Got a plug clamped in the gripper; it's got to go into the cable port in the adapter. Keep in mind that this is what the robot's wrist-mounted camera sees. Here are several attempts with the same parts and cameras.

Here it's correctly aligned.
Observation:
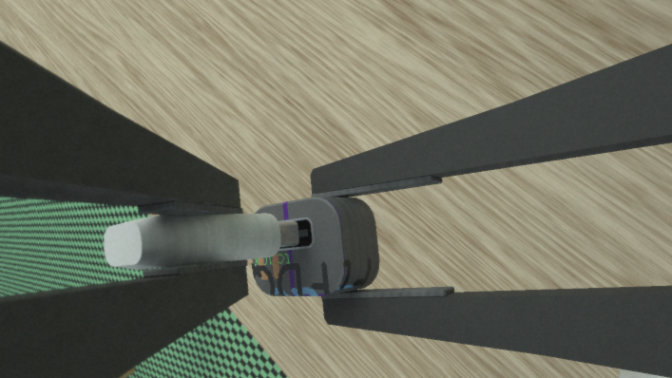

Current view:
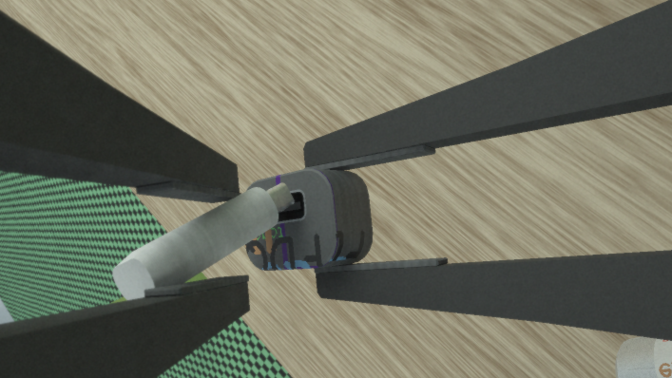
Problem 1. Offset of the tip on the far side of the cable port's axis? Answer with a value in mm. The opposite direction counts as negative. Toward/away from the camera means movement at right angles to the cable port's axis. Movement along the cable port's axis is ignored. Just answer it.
0.2
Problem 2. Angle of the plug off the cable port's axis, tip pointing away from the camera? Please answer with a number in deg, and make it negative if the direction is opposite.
2
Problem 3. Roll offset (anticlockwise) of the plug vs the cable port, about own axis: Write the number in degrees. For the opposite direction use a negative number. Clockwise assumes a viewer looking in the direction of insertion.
11
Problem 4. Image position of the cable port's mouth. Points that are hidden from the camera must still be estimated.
(280, 208)
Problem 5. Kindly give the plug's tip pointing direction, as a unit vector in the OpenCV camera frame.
[0.66, -0.39, 0.64]

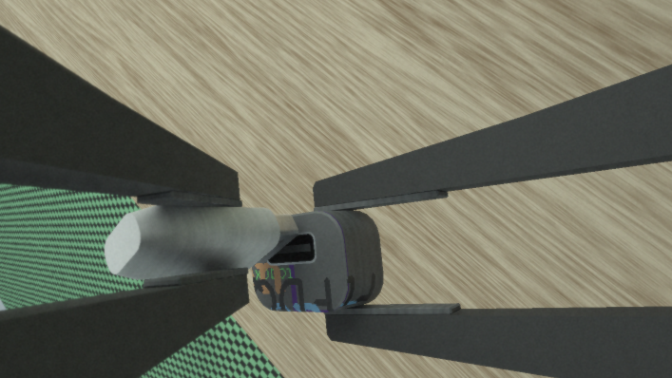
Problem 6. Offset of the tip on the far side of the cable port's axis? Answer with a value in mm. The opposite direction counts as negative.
2.0
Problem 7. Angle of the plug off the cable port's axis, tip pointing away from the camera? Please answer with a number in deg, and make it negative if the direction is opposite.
0
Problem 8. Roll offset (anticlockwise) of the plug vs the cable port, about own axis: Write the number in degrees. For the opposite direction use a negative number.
27
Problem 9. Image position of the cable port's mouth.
(289, 249)
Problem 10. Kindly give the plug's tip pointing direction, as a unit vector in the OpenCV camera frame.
[0.74, -0.01, 0.67]

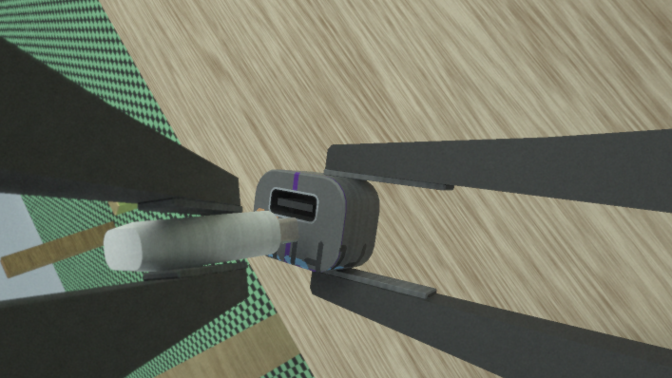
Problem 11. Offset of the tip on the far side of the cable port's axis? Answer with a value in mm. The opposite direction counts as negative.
-0.9
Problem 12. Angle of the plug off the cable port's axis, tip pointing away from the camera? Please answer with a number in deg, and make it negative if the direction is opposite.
0
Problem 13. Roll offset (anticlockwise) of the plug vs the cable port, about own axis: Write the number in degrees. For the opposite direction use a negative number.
13
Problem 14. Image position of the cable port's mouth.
(292, 204)
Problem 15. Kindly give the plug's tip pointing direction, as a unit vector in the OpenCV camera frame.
[0.74, -0.08, 0.67]
